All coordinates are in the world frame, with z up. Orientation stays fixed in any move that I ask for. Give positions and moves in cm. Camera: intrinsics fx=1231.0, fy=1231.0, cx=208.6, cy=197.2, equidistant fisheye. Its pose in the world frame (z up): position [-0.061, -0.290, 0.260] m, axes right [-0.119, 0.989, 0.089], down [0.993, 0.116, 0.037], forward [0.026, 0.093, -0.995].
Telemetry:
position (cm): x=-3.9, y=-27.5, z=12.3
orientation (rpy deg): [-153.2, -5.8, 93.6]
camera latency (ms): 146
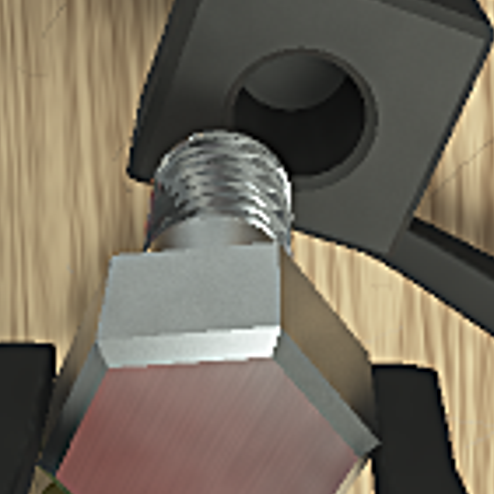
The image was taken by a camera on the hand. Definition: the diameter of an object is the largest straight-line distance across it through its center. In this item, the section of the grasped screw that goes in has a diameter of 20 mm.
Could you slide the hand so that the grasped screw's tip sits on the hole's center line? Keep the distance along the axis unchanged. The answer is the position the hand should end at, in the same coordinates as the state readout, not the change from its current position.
x=-4.3, y=-26.3, z=12.5
